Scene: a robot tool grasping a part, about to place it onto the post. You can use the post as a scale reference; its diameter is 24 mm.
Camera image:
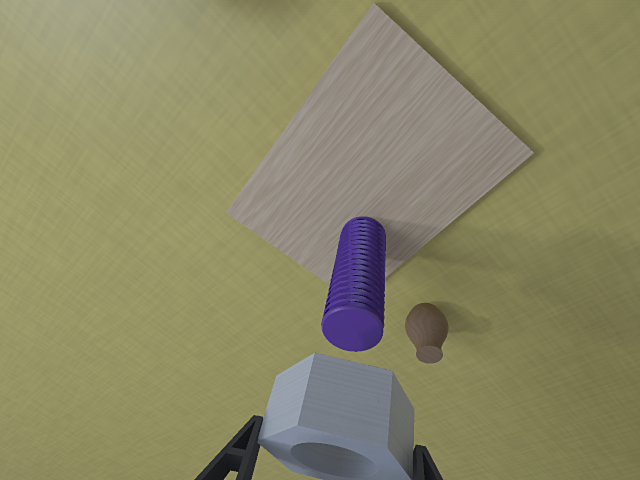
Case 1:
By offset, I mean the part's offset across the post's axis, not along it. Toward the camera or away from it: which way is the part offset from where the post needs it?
Away

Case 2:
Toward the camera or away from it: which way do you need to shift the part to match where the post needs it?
Toward

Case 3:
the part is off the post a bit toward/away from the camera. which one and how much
away, 1 mm

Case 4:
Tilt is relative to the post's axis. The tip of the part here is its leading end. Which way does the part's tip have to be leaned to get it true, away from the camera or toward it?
Away

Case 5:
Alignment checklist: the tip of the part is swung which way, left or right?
right

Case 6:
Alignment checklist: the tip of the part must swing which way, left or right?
left

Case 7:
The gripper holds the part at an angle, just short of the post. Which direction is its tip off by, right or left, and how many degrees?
Right, 2 degrees
